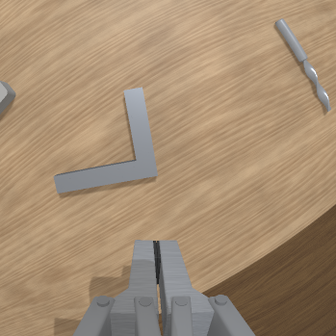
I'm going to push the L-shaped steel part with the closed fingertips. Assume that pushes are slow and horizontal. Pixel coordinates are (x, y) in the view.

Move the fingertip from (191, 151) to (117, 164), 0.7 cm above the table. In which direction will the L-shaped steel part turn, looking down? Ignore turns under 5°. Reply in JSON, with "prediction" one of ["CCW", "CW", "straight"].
{"prediction": "CW"}
